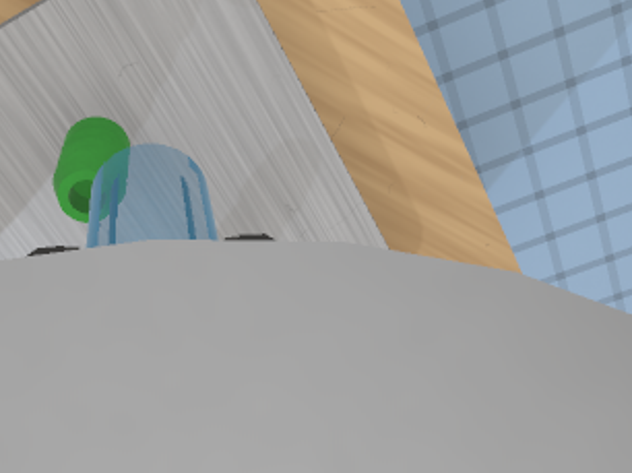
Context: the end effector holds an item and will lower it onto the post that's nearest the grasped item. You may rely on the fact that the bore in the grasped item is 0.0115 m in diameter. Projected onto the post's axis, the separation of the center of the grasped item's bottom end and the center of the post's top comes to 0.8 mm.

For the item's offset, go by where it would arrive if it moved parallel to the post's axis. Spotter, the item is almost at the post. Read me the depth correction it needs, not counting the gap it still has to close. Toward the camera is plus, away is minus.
-1.7 mm
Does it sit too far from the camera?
No.
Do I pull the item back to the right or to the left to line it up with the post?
left
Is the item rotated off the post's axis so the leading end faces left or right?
left
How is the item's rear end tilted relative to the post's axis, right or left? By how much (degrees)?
right, 3°
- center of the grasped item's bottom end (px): (149, 196)
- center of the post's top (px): (87, 197)
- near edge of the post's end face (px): (90, 170)
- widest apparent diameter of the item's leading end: 117 px
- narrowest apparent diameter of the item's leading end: 103 px
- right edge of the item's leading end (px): (207, 202)
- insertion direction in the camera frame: [-0.05, -0.44, 0.90]
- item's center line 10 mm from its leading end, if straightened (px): (148, 230)
